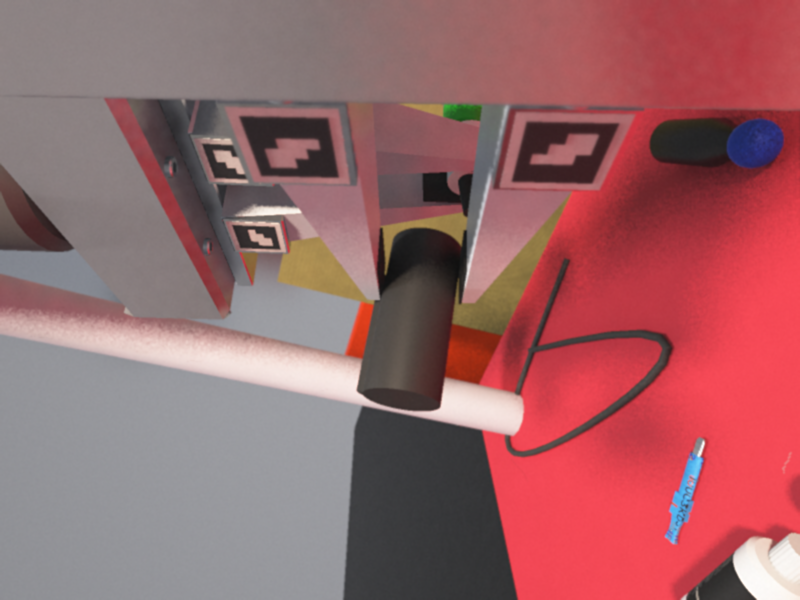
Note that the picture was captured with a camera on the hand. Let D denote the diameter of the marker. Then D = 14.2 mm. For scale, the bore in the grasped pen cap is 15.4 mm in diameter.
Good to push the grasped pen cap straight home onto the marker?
Not yet. Swing the grasped pen cap's tail end 7° to the right, pivoting on its leading end. Move the grasped pen cap 11.6 mm to the right. Then slide it straight on.

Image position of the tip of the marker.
[470, 213]

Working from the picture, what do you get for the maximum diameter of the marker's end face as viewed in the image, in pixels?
16 px

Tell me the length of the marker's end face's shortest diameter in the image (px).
9 px

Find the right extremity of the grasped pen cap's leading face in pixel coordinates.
[461, 249]

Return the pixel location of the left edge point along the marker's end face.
[463, 213]

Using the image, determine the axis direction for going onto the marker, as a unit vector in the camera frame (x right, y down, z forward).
[0.05, -0.89, 0.46]

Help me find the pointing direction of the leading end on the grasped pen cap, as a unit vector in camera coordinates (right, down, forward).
[0.16, -0.90, 0.42]

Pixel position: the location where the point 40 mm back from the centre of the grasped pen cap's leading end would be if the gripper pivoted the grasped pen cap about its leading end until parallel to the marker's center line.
[423, 393]

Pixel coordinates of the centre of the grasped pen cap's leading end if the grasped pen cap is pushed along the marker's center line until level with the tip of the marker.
[428, 212]
